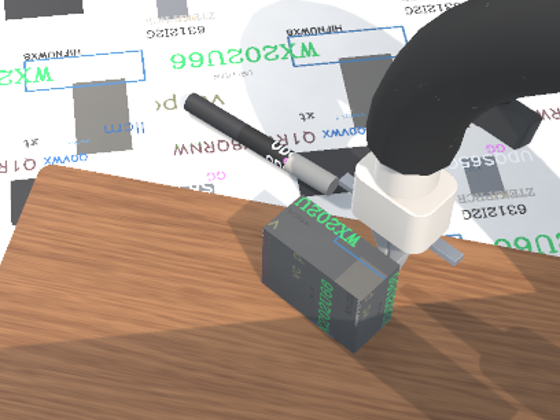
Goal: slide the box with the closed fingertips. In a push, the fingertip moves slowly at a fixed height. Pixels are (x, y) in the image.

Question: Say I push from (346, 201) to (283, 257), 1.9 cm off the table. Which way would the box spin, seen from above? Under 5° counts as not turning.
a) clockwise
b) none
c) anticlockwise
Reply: c
